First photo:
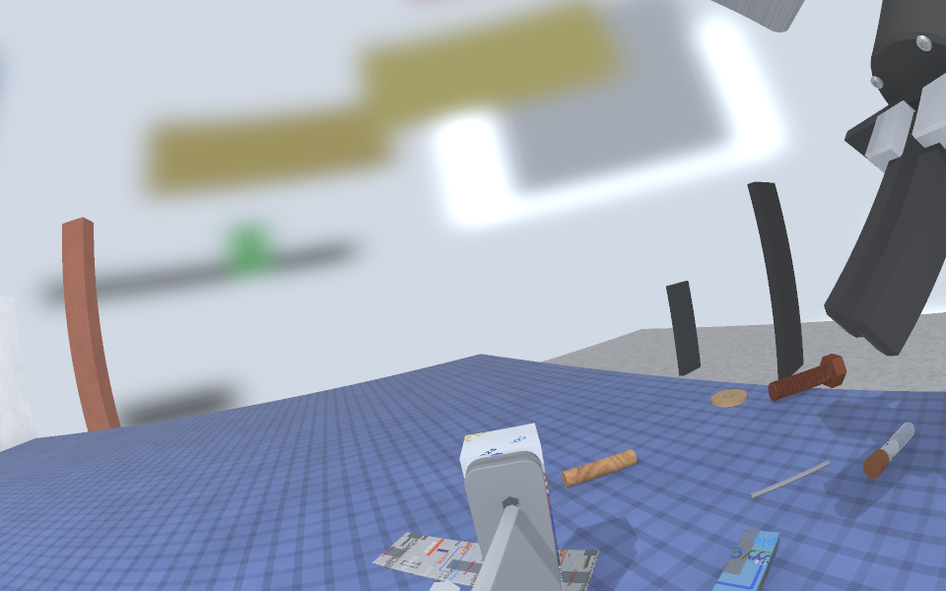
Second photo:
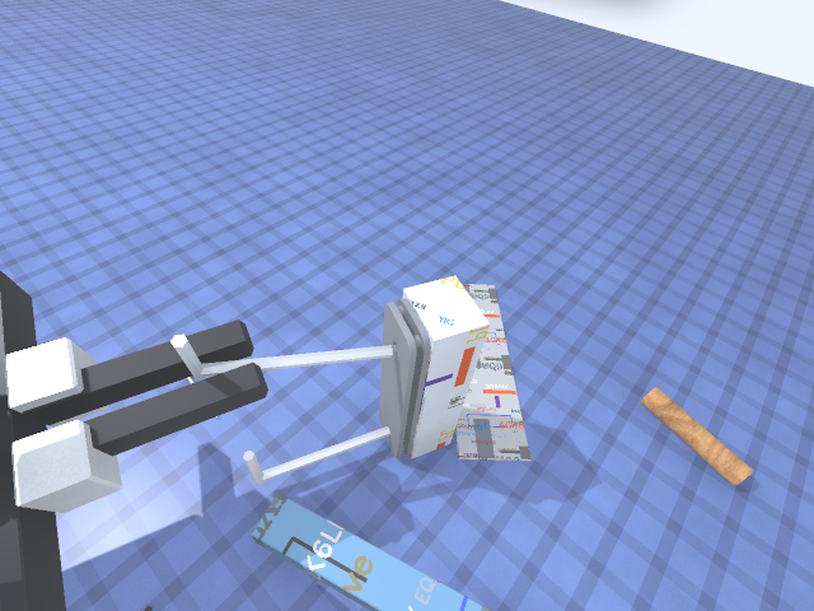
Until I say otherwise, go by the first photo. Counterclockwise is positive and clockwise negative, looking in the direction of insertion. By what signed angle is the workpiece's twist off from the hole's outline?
-13°
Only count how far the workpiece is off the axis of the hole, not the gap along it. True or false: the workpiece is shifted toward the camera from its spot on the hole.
False
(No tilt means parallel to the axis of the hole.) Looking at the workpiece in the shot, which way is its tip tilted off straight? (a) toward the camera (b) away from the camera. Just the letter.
b
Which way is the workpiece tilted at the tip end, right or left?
Right
